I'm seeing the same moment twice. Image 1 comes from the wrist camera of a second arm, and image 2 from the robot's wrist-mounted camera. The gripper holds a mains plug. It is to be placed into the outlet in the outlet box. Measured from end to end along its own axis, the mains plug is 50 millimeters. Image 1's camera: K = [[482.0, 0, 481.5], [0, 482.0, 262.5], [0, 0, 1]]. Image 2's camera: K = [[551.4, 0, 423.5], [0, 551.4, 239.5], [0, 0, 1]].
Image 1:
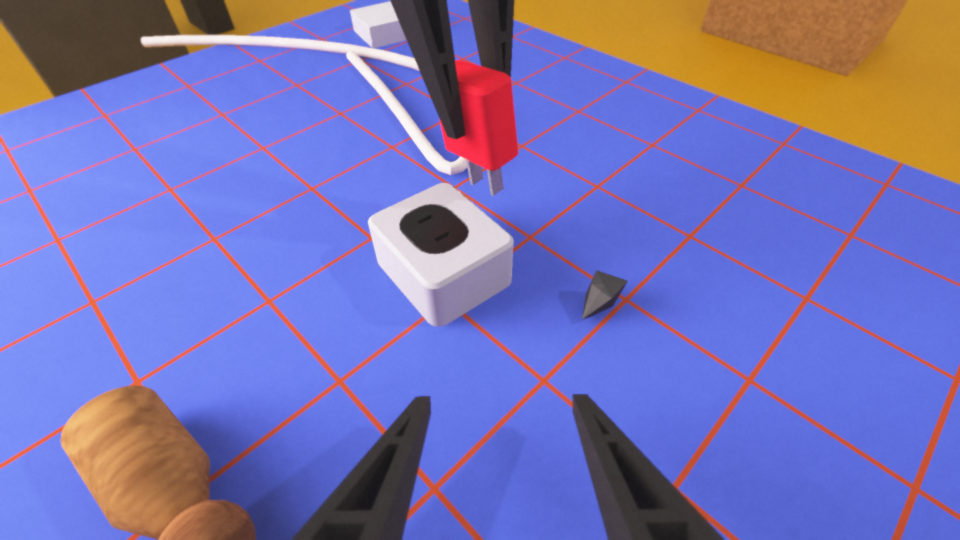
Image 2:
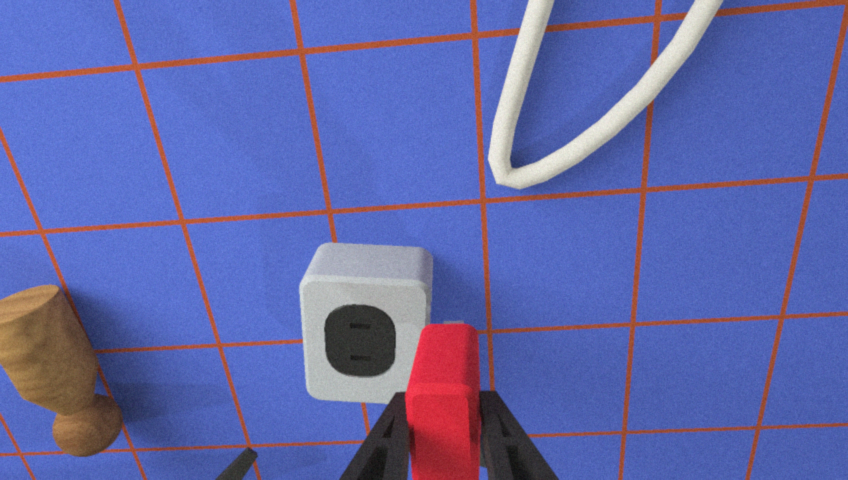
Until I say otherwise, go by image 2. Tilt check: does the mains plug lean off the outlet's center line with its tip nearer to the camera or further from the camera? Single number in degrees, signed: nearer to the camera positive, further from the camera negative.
-6
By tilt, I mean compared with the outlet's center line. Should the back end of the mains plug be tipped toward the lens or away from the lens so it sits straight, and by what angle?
Away from the lens, 6°
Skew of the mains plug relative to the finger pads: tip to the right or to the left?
Right
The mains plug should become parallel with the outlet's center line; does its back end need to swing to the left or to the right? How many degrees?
Right, 5 deg
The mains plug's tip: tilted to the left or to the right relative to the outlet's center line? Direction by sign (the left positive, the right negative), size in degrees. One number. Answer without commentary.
-5
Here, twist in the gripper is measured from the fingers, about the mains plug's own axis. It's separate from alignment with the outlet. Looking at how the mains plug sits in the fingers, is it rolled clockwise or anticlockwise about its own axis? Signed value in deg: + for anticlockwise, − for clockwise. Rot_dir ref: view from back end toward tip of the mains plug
2
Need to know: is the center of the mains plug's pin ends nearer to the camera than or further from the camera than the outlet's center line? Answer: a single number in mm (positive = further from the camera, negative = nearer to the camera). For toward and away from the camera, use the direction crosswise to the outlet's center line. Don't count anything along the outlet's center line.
-7
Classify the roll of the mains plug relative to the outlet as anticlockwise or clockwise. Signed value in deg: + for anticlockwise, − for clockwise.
6
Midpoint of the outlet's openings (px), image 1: (433,227)
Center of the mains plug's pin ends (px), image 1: (487,187)
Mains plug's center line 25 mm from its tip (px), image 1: (478,135)
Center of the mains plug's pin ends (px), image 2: (454,340)
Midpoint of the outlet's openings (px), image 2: (360,342)
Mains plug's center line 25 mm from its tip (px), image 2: (449,384)
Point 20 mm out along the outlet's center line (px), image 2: (350,382)
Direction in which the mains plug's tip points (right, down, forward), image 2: [0.11, -0.31, 0.94]
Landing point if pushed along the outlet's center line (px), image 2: (454,335)
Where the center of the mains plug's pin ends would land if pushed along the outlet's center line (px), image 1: (487,191)
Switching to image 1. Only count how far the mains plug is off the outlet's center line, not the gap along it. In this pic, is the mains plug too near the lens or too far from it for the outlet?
Too far
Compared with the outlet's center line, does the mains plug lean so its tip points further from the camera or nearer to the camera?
Nearer
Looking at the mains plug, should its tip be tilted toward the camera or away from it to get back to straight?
away
